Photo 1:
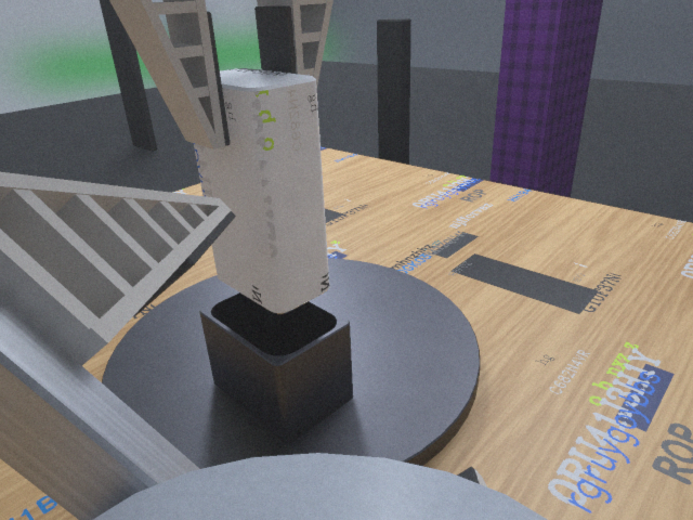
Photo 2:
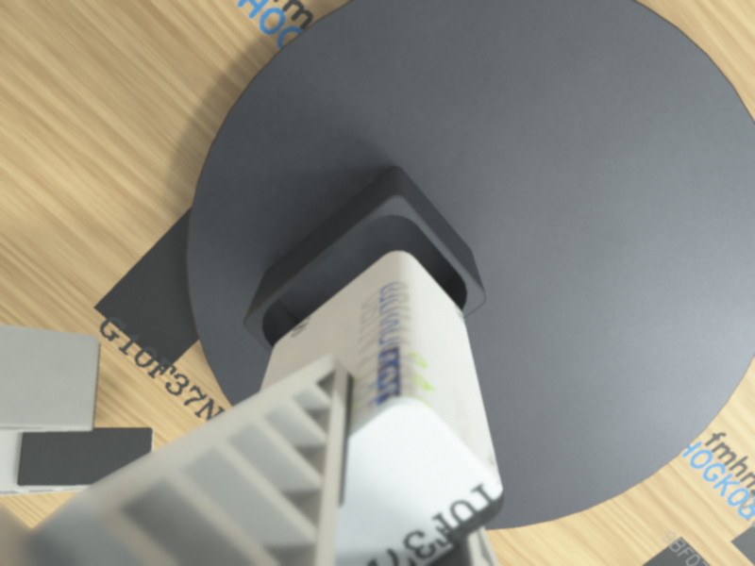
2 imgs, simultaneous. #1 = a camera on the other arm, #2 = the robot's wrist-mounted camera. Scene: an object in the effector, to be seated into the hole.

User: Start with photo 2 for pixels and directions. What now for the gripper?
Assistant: It's lined up and straight, so guide it straight in.
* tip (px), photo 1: (272, 283)
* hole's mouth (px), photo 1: (272, 315)
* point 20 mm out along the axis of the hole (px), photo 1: (265, 257)
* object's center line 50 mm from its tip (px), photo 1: (251, 113)
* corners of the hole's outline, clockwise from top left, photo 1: (202, 309), (268, 279), (346, 321), (277, 362)
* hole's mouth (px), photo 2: (363, 310)
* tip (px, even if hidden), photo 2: (367, 337)
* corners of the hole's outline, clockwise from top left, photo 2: (248, 322), (396, 201), (480, 298), (333, 411)
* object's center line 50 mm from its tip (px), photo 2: (358, 485)
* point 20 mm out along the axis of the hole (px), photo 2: (360, 351)
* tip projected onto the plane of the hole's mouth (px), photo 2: (368, 316)
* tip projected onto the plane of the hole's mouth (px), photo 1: (276, 313)
